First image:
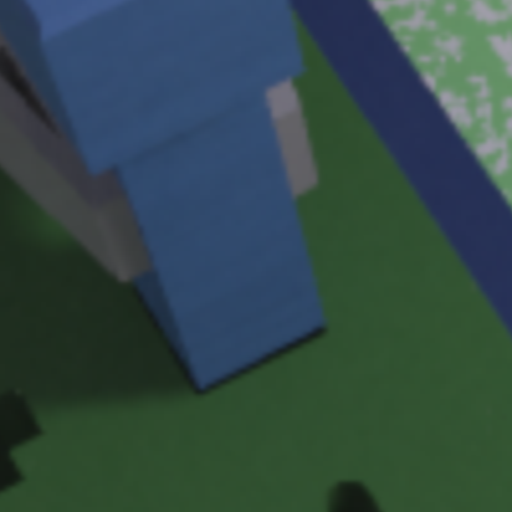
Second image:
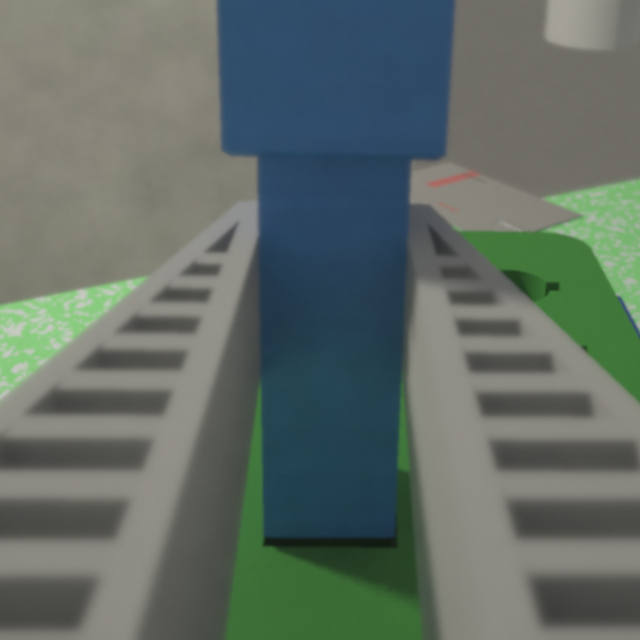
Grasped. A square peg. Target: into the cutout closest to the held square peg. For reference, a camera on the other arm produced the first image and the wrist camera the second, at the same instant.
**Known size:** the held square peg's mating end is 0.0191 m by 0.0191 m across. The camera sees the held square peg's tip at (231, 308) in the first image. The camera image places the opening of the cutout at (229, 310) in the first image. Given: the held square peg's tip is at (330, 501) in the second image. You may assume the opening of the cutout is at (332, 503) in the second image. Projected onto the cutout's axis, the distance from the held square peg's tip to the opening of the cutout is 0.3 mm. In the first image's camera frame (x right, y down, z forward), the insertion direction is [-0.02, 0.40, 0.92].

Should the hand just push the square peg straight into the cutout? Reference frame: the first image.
Yes. It's lined up and straight, so slide it straight in.

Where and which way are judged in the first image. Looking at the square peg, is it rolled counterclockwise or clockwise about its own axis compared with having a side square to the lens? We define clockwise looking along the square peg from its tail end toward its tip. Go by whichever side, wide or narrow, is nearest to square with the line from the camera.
Counterclockwise
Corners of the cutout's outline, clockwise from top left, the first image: (132, 289), (260, 226), (327, 332), (197, 397)
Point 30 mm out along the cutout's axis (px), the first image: (190, 187)
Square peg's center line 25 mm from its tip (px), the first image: (199, 209)
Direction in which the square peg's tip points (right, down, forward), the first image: [-0.02, 0.39, 0.92]
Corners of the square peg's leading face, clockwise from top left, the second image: (279, 469), (382, 469), (385, 537), (272, 537)
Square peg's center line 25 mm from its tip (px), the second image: (332, 360)
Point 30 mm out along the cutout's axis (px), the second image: (333, 333)
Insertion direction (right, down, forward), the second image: [-0.03, 0.92, 0.39]
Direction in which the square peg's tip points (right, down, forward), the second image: [-0.04, 0.93, 0.38]
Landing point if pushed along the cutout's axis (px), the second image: (330, 503)
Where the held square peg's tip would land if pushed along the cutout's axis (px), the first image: (231, 309)
